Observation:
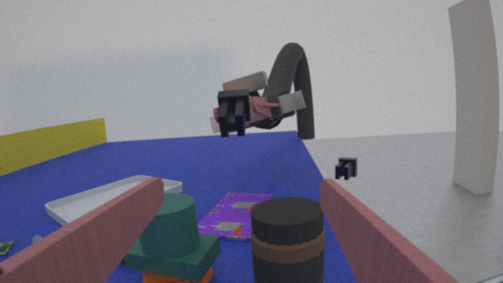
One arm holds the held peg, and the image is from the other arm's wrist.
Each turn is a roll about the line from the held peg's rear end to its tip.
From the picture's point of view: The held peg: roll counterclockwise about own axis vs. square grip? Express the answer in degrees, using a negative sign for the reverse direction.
-14
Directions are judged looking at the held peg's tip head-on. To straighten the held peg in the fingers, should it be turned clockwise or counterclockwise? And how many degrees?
Counterclockwise, 14°
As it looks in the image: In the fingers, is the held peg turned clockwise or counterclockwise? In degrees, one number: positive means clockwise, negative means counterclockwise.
14
